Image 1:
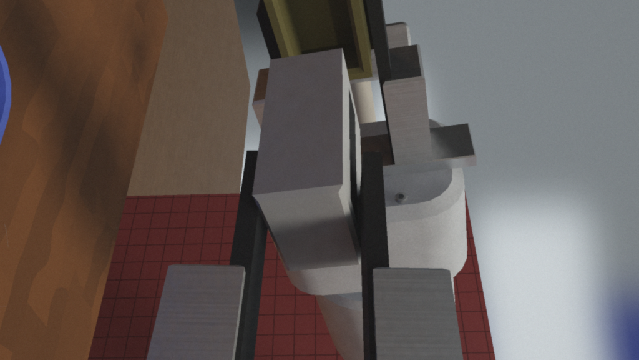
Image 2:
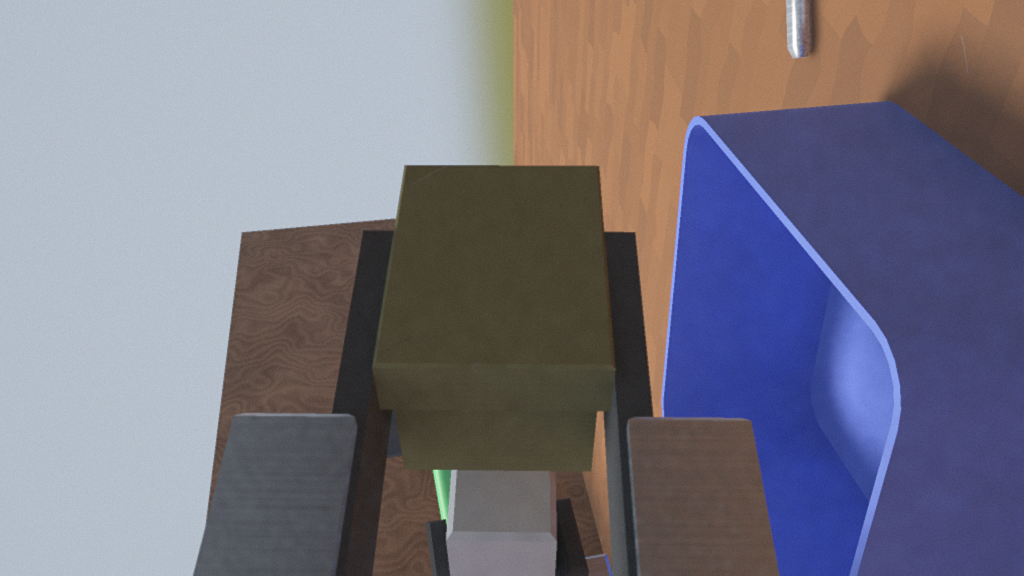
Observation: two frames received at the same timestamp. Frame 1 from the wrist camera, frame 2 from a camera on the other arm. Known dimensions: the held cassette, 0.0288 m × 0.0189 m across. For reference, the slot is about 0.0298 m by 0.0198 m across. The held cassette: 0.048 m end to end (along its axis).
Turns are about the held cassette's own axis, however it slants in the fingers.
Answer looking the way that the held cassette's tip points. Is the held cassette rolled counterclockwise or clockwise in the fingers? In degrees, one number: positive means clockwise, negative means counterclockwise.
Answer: -12
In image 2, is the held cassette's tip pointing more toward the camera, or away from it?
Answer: Toward
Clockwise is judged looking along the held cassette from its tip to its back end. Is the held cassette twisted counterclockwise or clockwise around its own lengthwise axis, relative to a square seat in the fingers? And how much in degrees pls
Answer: Clockwise, 12°
